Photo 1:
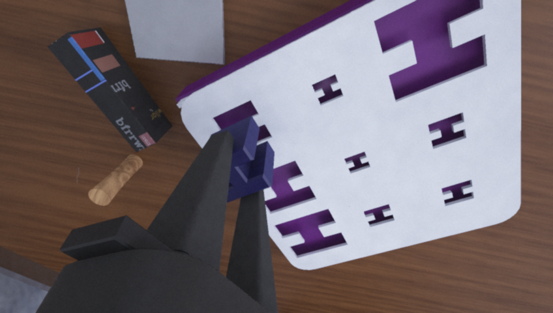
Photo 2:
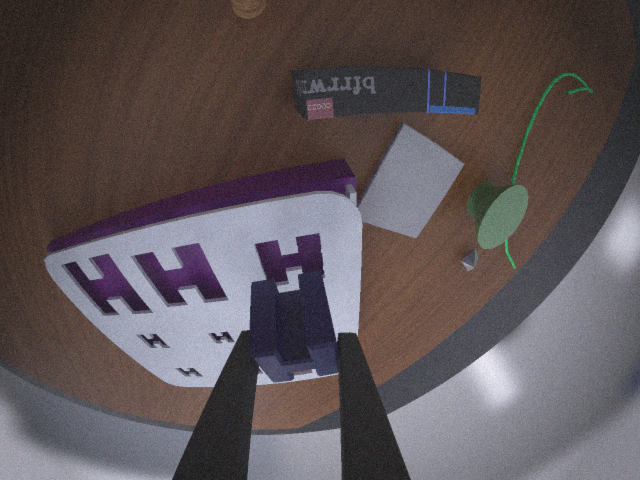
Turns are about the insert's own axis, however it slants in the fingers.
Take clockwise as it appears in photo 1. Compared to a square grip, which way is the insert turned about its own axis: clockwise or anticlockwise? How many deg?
6° anticlockwise
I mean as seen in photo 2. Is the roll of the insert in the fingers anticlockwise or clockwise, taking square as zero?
anticlockwise
